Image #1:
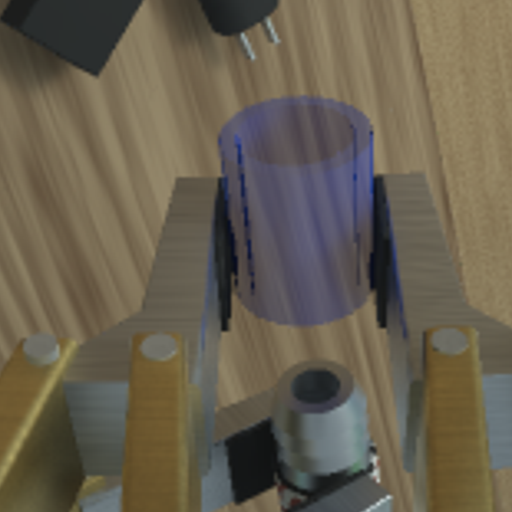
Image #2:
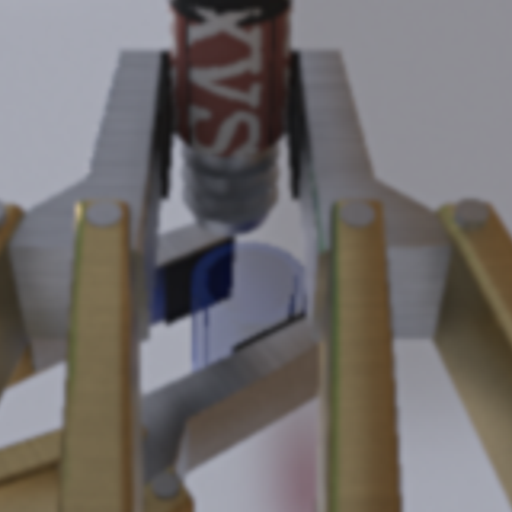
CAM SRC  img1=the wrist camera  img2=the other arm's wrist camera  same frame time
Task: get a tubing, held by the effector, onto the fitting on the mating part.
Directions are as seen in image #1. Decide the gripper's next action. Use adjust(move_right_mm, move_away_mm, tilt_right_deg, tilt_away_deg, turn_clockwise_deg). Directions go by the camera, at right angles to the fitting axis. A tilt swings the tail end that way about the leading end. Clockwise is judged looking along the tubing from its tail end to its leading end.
adjust(-0.5, -4.8, -3, 0, 0)
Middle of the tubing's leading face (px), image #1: (304, 281)
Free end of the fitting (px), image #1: (315, 386)
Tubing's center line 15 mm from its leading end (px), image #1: (300, 207)
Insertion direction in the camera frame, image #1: [0.10, 0.86, 0.50]
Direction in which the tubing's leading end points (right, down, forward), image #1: [0.05, 0.86, 0.50]
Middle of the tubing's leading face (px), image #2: (250, 280)
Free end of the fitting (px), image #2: (230, 211)
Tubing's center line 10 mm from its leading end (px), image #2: (248, 314)
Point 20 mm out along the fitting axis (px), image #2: (230, 290)
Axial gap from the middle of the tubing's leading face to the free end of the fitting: 19.9 mm
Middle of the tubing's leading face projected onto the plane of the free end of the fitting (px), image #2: (252, 202)
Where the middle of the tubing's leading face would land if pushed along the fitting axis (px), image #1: (315, 366)
